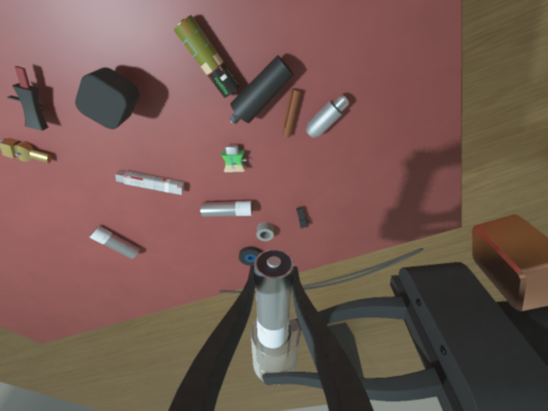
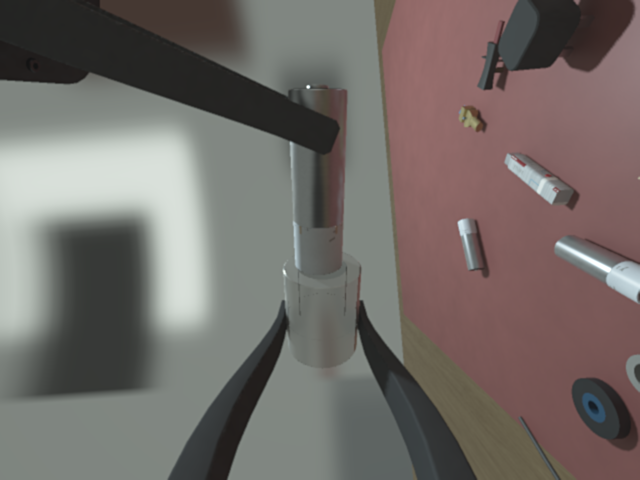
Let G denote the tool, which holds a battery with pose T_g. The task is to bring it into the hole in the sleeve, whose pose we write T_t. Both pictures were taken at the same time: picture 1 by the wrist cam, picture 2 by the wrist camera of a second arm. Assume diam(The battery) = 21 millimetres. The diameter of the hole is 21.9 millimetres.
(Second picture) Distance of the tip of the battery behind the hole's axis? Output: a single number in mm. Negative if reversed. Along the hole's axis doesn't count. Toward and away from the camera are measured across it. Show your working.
The second picture: tip at (318, 263), hole at (322, 266)
The first picture: tip at (272, 332), hole at (275, 330)
Let g be the gap along the axis, d the offset away from the second picture's camera, and s the offset to the right in the second picture
s ≈ -1.6 mm
In the second picture it looks 1.2 mm out along the axis: 0.87 g + 0.5 d = 1.2
In the first picture it looks -1.9 mm across the axis (right is positive): -1.0 d - 0.03 s = -1.9
Solving: g = 0.3 mm, d = 1.9 mm
Answer: 1.9
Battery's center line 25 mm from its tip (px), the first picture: (273, 311)
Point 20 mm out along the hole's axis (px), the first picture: (276, 314)
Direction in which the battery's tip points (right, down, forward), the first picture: [-0.02, 0.82, 0.57]
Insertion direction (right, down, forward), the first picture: [-0.02, 0.82, 0.57]
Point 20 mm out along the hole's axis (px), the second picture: (322, 224)
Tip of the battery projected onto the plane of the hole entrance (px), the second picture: (318, 264)
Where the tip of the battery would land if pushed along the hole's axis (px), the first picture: (272, 333)
